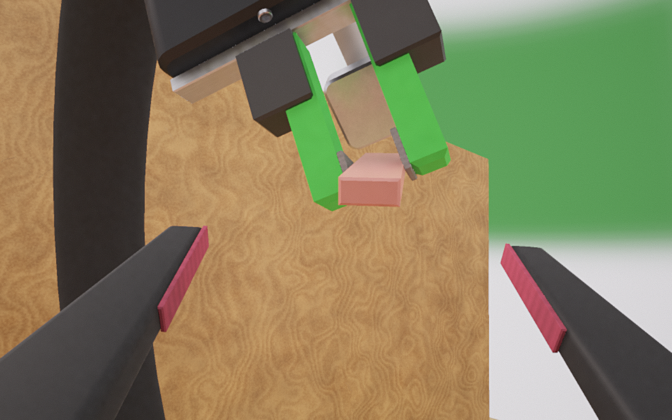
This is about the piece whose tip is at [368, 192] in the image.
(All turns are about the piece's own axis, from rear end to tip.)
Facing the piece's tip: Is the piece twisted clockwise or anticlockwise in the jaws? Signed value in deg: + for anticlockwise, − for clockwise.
-24
